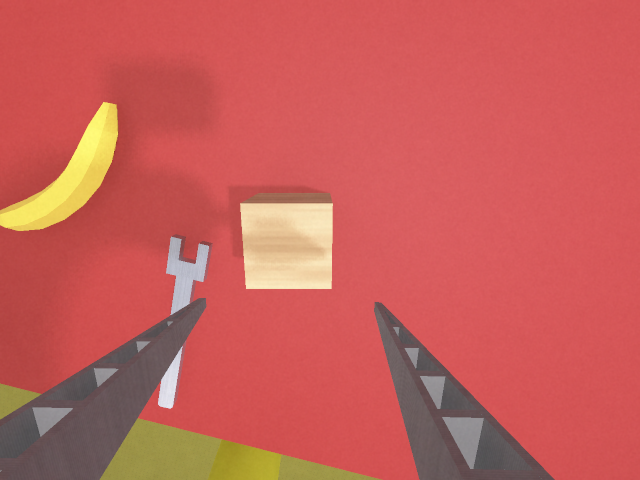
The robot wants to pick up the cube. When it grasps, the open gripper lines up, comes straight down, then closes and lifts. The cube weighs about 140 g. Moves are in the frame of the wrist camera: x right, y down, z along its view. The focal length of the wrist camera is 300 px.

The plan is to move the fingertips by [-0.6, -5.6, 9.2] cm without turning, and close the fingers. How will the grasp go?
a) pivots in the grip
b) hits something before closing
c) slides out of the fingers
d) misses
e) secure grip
e
